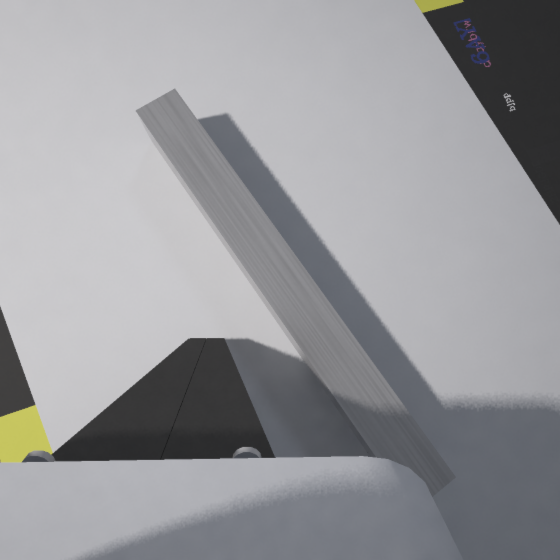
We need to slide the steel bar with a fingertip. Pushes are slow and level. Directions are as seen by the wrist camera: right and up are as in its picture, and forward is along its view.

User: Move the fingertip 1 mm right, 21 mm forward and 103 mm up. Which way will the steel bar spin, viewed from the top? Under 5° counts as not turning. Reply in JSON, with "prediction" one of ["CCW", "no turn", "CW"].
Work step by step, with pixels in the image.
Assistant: The push goes from (207, 349) to (220, 84).
In the image, it goes mostly up.
The center of mass is at (281, 284).
The push's line passes left of the center of mass.
Pushing up, left of the center of mass, turns it clockwise.
Answer: {"prediction": "CW"}

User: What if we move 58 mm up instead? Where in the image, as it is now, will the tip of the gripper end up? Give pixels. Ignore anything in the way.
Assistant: (207, 181)

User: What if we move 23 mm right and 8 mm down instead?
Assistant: (273, 372)
